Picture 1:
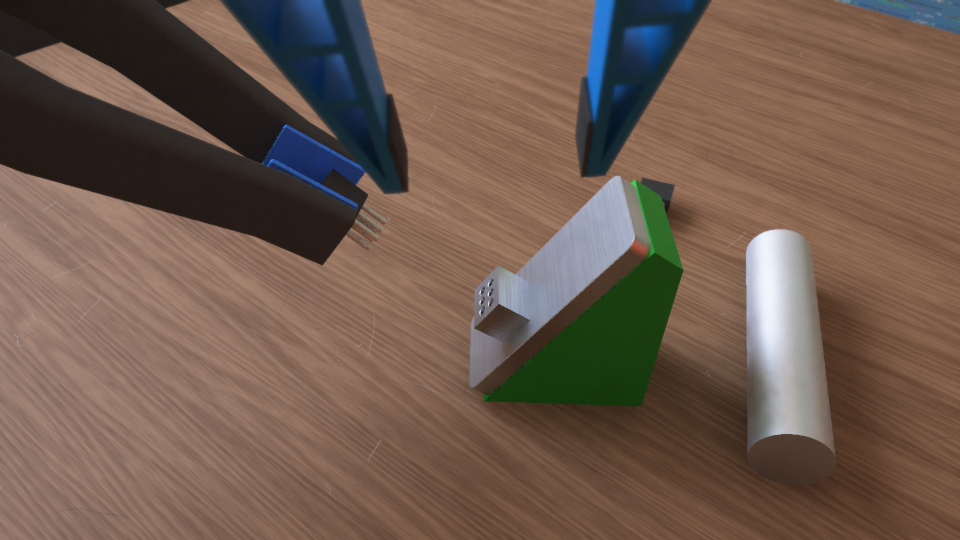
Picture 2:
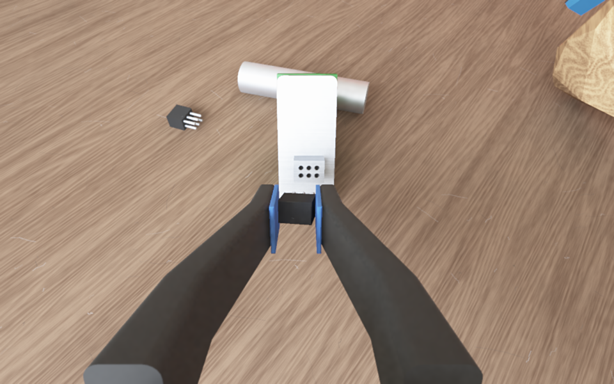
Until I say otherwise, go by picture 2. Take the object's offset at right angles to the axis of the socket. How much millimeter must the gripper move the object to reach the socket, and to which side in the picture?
3.1 mm to the right

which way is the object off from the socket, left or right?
left

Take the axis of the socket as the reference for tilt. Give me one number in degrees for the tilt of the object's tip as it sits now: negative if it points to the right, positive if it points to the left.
-10°

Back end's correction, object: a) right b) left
a

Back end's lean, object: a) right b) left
b

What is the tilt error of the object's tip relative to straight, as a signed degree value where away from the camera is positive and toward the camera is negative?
+3°

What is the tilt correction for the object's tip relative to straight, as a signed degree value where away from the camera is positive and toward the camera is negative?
-3°

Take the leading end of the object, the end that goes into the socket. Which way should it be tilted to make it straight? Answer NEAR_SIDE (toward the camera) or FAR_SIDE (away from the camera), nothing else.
NEAR_SIDE

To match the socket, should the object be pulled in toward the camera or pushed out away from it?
Pulled in
